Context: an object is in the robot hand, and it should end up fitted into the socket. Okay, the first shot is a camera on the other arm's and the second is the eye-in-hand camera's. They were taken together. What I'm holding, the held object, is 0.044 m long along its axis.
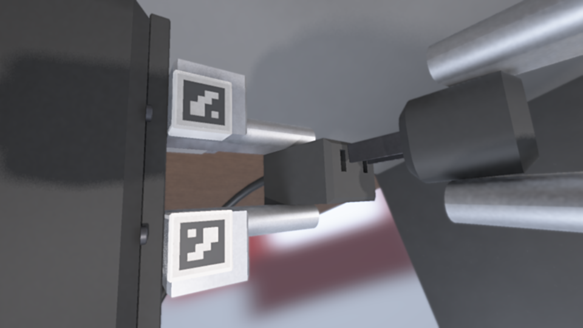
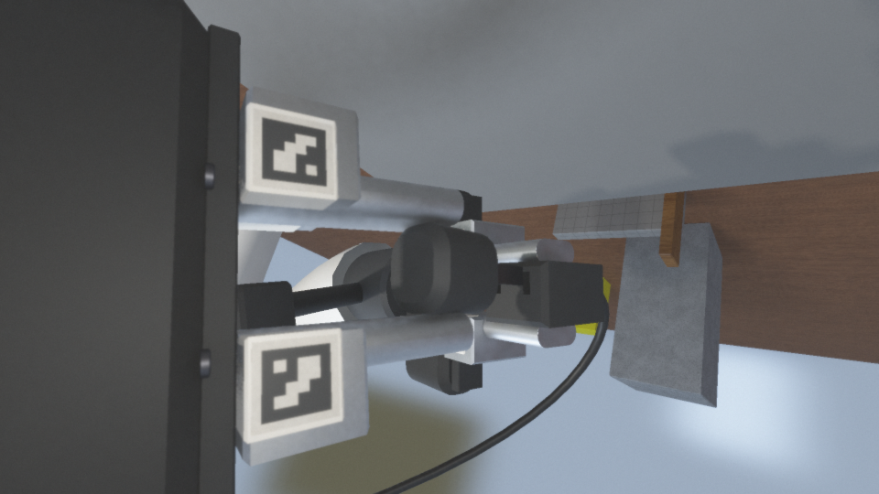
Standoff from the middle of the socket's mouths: 2 mm

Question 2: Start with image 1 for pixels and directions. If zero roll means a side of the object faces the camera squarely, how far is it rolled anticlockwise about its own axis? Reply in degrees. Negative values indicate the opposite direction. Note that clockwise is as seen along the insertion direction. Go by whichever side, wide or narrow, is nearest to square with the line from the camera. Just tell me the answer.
-9.5

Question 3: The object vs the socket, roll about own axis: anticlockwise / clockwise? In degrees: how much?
2.2 deg anticlockwise
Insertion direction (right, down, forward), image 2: [0.77, 0.07, 0.64]
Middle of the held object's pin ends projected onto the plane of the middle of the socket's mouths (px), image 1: [352, 156]

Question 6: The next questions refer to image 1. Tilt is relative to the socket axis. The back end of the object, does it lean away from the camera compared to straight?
Yes

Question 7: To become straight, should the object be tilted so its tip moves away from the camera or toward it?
It should be tilted so its tip moves away from the camera.

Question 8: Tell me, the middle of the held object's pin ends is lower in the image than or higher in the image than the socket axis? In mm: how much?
2 mm higher

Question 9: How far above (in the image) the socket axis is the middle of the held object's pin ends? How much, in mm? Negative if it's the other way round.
2
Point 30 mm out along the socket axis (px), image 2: [446, 282]
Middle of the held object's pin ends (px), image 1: [358, 155]
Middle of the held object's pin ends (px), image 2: [505, 277]
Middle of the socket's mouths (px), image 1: [354, 161]
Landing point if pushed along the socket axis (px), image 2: [509, 277]
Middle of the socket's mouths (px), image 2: [511, 283]
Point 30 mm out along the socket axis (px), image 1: [447, 146]
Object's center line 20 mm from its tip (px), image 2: [469, 273]
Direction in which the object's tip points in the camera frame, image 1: [-0.72, 0.16, 0.68]
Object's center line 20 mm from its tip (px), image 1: [418, 142]
